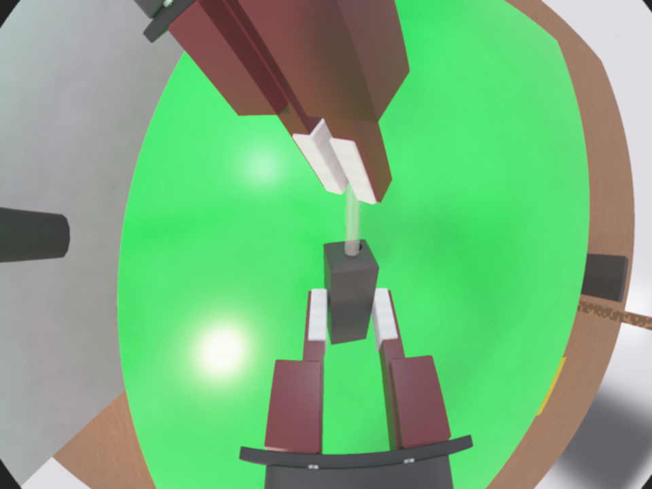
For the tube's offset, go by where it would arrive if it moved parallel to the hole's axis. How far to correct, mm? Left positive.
-2 mm
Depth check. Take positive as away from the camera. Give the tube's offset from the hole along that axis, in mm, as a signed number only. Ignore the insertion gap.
-6
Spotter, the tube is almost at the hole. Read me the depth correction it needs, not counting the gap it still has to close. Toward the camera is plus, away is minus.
-6 mm
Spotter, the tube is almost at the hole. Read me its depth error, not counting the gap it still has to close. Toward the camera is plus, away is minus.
+6 mm
